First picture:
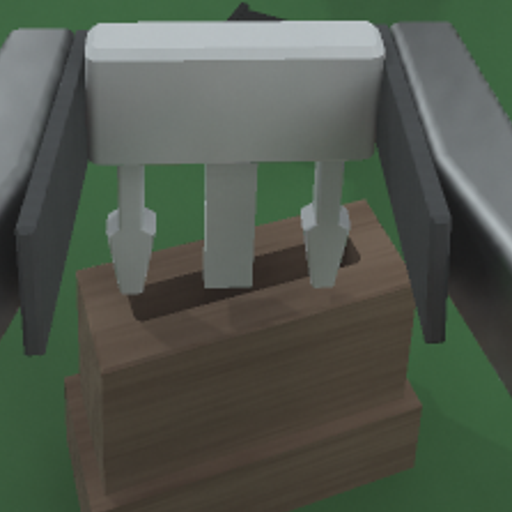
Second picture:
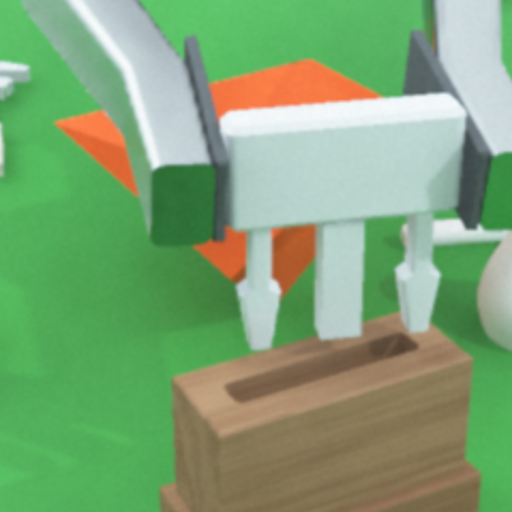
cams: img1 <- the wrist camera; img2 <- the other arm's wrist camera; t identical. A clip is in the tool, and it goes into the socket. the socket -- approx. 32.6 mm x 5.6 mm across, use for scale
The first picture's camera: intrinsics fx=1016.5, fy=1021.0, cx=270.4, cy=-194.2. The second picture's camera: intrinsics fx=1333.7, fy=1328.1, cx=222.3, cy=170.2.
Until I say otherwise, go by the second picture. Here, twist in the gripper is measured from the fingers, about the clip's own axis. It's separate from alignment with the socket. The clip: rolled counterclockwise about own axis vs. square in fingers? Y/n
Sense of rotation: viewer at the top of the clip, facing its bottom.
yes

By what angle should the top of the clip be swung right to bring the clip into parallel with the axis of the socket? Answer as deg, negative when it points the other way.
0

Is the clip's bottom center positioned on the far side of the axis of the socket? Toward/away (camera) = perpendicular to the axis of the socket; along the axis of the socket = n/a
yes

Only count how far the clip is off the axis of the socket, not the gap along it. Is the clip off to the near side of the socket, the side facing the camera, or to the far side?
far

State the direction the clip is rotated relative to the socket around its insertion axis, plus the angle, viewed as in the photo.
clockwise, 16°

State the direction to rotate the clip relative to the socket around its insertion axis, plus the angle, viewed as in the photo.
counterclockwise, 16°

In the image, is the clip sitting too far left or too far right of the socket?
Right
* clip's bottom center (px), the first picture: (227, 277)
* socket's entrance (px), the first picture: (247, 275)
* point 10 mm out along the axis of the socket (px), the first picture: (250, 218)
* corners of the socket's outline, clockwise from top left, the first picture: (125, 290), (347, 232), (363, 261), (135, 323)
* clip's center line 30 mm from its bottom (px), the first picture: (234, 89)
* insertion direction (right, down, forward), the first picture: [-0.04, 0.93, 0.37]
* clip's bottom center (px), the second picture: (337, 333)
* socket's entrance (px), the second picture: (323, 366)
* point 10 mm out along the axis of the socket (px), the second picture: (324, 311)
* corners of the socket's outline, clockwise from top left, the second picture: (220, 385), (402, 331), (422, 348), (237, 404)
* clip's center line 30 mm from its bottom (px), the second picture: (342, 159)
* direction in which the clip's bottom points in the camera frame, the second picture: [0.01, 0.90, 0.43]
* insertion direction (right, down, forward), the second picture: [0.01, 0.90, 0.43]
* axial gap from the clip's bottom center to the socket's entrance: 3.5 mm
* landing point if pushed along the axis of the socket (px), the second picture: (336, 351)
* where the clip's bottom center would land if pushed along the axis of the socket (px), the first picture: (226, 297)
